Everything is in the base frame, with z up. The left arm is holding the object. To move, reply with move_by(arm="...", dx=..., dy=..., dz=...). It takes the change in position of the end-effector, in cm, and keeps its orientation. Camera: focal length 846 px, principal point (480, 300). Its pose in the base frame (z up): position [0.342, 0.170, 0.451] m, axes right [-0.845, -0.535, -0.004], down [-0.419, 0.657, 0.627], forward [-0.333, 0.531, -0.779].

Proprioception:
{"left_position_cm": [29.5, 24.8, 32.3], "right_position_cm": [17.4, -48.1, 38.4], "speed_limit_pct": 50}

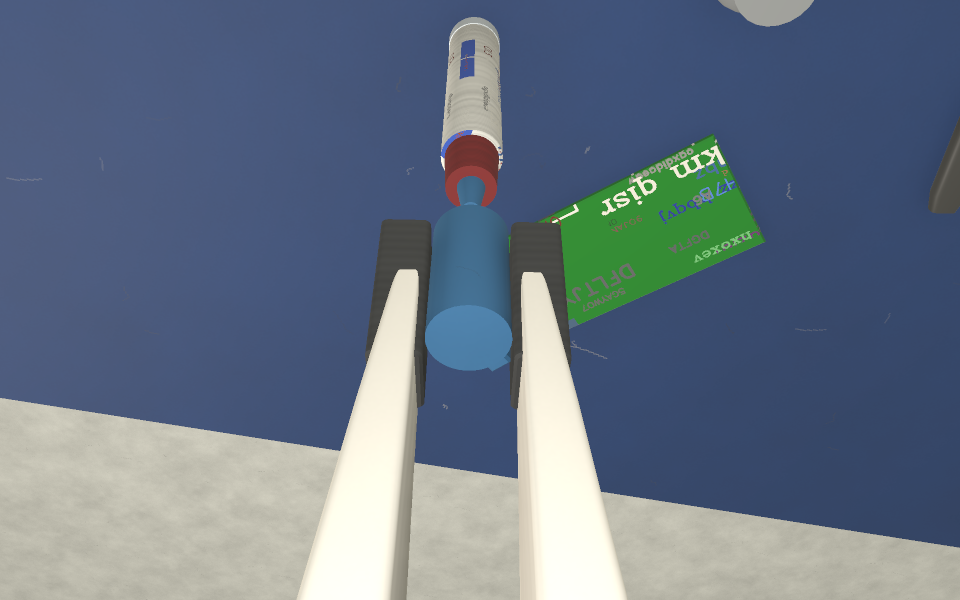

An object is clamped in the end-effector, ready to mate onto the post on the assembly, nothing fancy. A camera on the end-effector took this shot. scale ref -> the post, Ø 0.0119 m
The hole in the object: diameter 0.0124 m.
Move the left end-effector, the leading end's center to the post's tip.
move_by(arm="left", dx=0.0, dy=0.0, dz=-0.9)
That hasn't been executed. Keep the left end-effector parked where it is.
move_by(arm="left", dx=0.0, dy=0.0, dz=0.0)
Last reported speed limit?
50%
